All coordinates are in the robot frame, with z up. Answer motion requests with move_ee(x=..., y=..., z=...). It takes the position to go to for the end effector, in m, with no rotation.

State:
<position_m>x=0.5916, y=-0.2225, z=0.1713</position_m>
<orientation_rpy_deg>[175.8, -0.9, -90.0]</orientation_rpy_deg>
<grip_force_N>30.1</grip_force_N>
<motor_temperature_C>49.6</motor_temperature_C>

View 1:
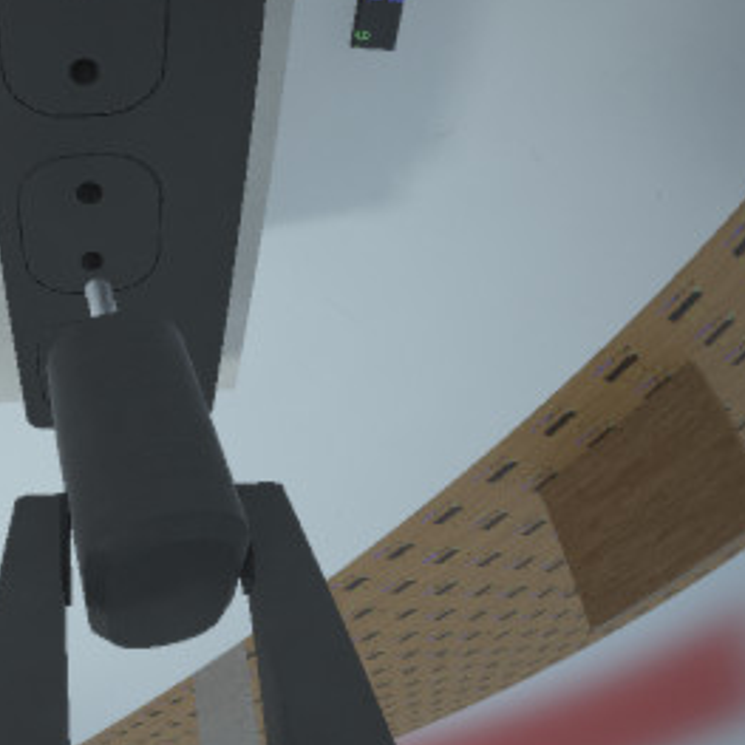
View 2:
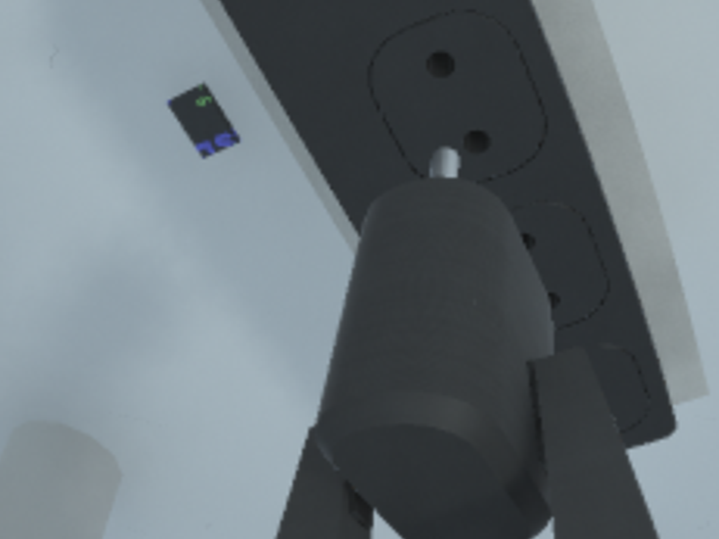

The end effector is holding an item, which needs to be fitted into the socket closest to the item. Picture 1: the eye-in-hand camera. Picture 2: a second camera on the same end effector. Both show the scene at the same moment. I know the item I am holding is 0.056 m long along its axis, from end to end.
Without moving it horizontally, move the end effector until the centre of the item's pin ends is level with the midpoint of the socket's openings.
move_ee(x=0.5916, y=-0.2225, z=0.1390)
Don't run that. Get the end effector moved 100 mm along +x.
move_ee(x=0.6916, y=-0.2225, z=0.1713)
